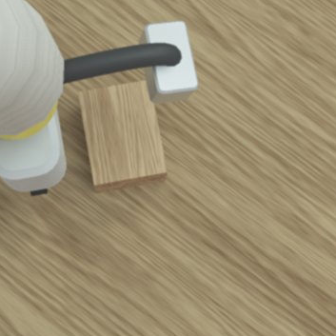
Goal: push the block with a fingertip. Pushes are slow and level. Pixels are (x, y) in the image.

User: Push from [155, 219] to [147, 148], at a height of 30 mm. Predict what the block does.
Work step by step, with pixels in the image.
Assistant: In the image, it goes mostly up.
The center of mass is at [122, 137].
The push's line passes right of the center of mass.
Pushing up, right of the center of mass, turns it counterclockwise.
Answer: It slides, and turns counterclockwise by about 10° (seen from above).
